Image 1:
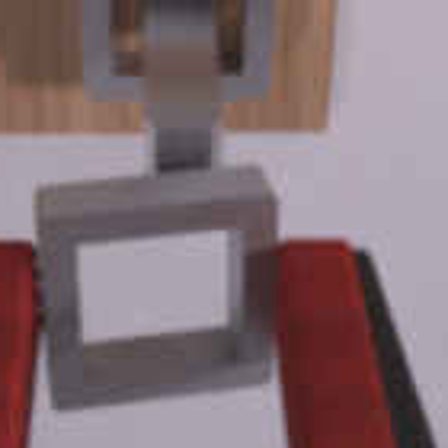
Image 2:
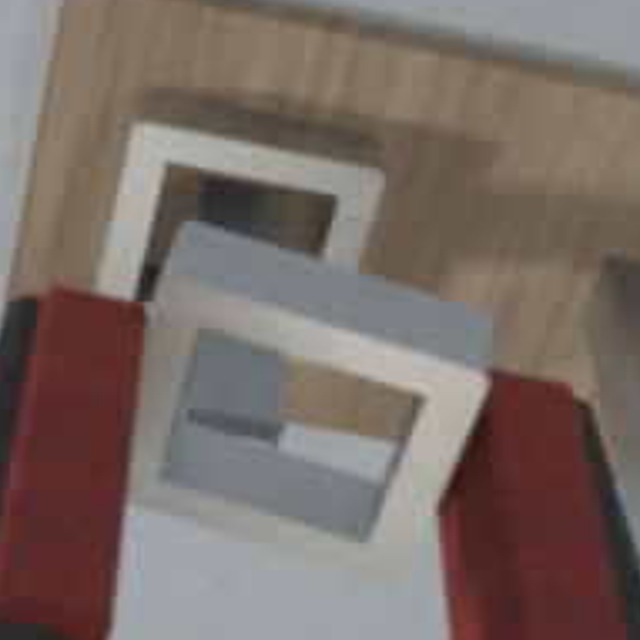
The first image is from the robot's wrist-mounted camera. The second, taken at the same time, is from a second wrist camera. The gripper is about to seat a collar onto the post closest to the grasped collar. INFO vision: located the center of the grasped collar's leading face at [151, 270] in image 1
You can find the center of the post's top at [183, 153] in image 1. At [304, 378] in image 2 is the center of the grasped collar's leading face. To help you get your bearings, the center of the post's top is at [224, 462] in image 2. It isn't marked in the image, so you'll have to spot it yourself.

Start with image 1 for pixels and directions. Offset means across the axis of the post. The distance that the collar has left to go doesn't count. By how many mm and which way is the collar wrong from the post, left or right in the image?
3.5 mm left
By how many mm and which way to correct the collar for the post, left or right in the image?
3.5 mm right
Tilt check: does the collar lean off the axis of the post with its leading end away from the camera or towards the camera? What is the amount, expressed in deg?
Away, 6 deg
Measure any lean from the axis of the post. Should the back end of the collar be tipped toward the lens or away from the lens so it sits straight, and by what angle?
Away from the lens, 6°
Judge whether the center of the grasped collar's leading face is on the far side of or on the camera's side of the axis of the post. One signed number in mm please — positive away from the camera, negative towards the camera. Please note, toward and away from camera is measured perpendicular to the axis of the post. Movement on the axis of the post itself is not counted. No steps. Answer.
12.3
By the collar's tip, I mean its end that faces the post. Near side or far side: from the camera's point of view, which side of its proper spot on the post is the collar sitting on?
Far side
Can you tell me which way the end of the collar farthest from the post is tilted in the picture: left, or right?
Right
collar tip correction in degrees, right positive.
10
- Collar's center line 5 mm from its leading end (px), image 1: [159, 298]
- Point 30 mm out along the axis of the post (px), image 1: [191, 367]
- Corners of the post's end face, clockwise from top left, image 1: [154, 129], [212, 129], [211, 176], [155, 177]
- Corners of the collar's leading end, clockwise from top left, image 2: [183, 214], [501, 313], [411, 524], [127, 435]
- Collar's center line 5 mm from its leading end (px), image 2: [290, 425]
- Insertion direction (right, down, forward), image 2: [-0.01, -0.55, 0.84]
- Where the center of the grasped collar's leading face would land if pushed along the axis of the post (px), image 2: [303, 350]
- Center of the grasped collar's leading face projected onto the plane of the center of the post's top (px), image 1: [151, 251]
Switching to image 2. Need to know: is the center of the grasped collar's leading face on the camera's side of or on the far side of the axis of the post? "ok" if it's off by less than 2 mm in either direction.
Camera's side
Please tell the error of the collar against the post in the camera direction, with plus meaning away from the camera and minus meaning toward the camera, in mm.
-11.4 mm
